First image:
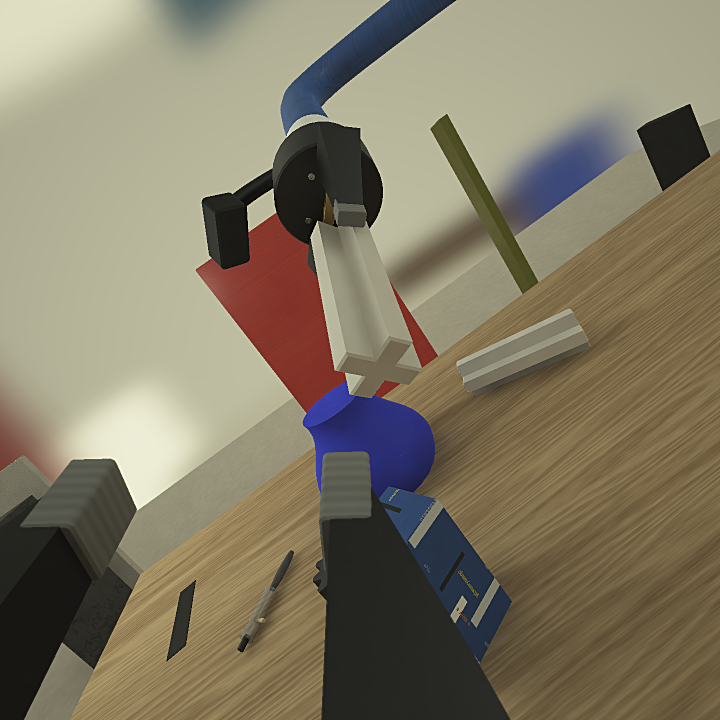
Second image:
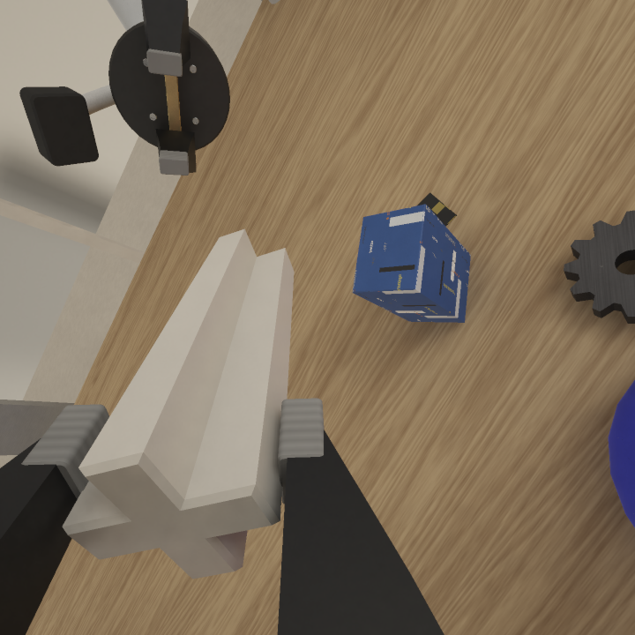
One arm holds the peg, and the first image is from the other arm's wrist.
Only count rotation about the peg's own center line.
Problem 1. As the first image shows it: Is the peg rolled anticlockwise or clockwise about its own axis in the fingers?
Clockwise
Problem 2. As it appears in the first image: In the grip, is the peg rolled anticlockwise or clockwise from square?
Clockwise
